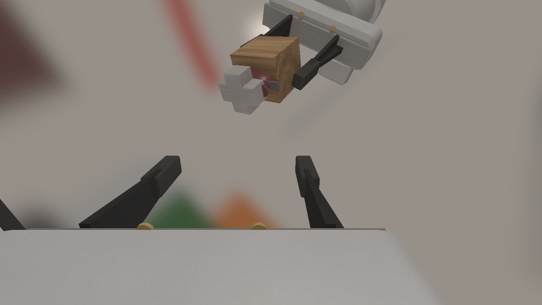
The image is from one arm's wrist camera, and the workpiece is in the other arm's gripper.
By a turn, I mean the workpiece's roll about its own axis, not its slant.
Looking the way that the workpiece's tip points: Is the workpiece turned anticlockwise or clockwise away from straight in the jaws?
clockwise
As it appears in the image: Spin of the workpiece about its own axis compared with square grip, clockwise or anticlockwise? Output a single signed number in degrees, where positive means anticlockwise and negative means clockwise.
+20
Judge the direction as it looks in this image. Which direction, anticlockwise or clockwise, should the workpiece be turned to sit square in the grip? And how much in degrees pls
20 degrees clockwise
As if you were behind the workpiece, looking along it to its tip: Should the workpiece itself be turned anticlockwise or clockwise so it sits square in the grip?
anticlockwise
